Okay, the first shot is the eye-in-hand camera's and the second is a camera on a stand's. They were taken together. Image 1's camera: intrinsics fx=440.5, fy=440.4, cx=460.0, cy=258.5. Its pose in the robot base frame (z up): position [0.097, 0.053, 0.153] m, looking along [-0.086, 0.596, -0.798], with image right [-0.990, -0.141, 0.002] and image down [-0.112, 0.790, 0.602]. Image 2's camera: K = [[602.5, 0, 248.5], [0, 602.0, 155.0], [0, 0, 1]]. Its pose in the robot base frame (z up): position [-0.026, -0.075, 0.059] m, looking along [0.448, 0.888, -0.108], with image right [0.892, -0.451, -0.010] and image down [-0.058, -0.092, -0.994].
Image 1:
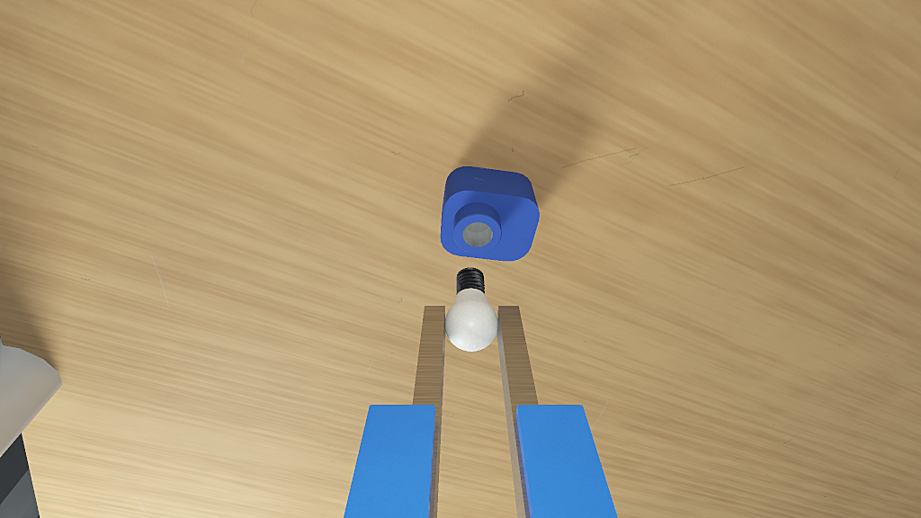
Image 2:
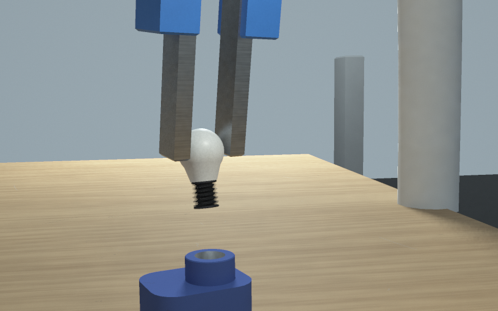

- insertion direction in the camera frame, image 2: [0.01, 0.99, 0.11]
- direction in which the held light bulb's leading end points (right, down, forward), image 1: [0.00, -0.72, 0.70]
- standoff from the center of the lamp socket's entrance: 19 mm
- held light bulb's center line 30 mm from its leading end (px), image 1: (471, 334)
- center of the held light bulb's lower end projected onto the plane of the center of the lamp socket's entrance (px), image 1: (469, 249)
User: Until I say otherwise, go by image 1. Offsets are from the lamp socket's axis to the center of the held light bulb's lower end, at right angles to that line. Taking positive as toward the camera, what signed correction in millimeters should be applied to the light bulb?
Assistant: +8 mm
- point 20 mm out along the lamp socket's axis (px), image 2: (209, 210)
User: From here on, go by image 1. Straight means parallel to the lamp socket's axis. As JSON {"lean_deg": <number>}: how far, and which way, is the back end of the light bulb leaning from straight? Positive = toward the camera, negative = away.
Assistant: {"lean_deg": -9}
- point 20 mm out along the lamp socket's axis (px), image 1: (479, 261)
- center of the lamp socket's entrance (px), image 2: (209, 255)
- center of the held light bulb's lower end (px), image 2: (206, 207)
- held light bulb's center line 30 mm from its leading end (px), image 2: (199, 141)
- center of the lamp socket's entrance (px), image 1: (477, 234)
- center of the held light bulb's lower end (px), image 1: (470, 276)
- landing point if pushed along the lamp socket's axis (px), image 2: (207, 249)
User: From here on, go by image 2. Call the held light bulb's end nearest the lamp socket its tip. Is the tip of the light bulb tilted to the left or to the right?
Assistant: The tip is tilted to the right.
